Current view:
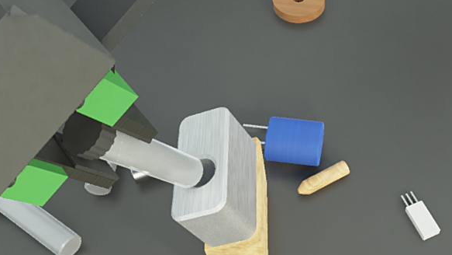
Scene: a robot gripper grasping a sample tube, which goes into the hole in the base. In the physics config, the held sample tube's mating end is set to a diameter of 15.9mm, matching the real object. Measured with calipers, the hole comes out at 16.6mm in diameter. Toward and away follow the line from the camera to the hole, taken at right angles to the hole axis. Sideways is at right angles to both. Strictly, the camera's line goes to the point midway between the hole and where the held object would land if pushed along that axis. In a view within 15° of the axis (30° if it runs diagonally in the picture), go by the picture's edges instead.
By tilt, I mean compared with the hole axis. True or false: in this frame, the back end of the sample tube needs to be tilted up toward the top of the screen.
True

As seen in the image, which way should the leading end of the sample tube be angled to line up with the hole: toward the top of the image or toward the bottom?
bottom

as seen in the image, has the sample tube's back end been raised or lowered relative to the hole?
it's been lowered.

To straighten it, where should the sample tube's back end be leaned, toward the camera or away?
It should be leaned away from the camera.

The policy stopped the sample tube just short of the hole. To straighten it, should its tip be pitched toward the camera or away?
Its tip should be pitched toward the camera.

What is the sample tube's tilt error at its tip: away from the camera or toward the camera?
The tip is off by 9.1° away from the camera.

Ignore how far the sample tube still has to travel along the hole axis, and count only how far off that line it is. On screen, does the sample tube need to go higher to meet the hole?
Yes

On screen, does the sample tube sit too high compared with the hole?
No

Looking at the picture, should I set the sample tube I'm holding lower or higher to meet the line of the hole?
higher
